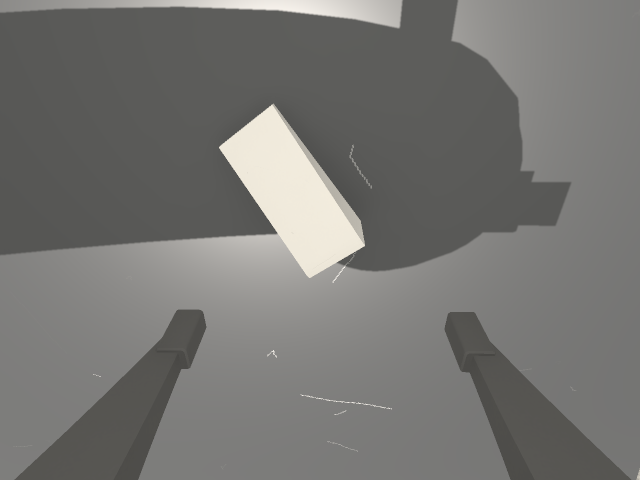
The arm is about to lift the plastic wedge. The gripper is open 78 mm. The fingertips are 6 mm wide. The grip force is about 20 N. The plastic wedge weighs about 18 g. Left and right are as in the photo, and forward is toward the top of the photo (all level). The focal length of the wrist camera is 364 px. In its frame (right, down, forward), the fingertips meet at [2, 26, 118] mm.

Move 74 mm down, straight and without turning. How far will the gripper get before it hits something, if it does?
About 55 mm
